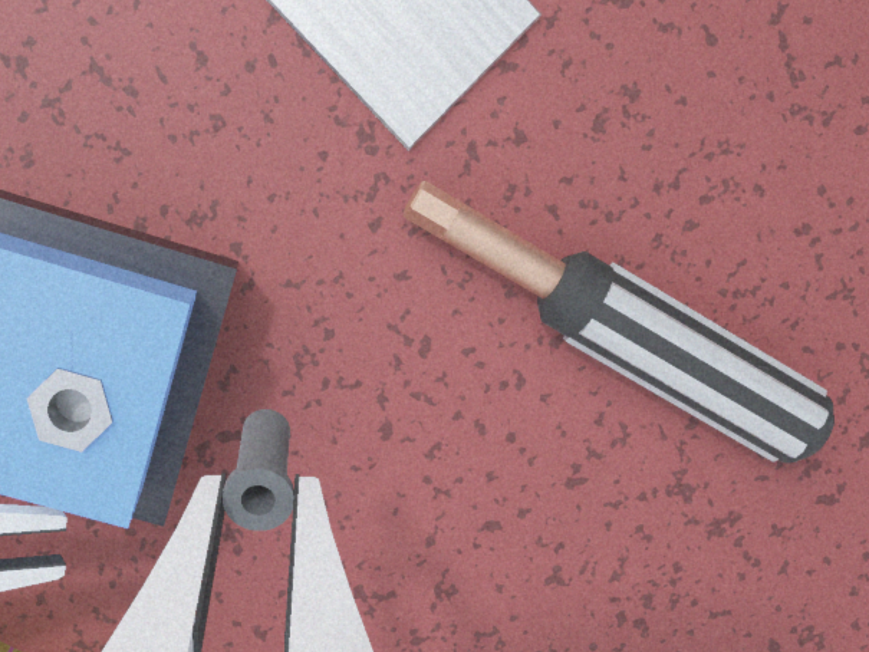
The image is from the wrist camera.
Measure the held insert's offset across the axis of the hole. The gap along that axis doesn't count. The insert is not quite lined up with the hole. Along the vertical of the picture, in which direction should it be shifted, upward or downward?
Downward

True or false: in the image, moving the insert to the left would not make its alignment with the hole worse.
True

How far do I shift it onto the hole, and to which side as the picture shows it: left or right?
36.3 mm to the left

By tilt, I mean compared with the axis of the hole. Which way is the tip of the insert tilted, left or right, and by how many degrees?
Right, 4 degrees

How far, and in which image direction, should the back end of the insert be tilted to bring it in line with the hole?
4° to the right

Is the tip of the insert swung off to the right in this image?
Yes.

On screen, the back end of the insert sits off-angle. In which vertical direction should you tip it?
Up

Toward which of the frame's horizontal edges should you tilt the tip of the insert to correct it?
Toward the bottom edge
